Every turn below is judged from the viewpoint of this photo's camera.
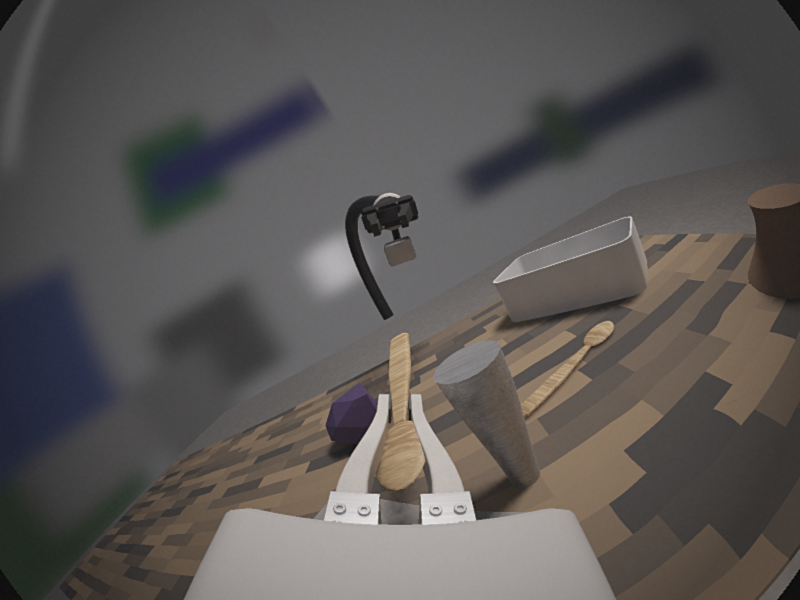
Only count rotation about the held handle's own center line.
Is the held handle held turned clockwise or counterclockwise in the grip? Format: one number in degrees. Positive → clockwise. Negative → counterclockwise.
-32
